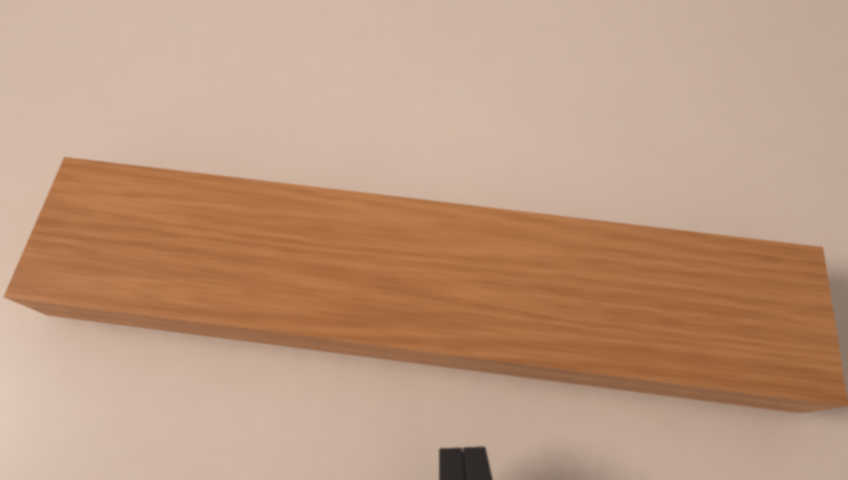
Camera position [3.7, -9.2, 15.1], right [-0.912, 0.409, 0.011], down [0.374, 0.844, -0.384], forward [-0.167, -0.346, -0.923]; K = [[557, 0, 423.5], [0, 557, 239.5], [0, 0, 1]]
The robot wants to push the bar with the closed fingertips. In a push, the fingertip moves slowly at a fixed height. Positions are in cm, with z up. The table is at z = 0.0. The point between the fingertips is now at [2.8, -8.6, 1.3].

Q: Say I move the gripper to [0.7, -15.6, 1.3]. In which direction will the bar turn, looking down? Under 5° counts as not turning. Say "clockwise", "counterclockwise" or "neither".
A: counterclockwise

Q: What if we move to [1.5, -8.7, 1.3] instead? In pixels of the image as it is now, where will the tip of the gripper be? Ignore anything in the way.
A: [512, 449]

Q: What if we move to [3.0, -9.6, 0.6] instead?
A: [435, 441]
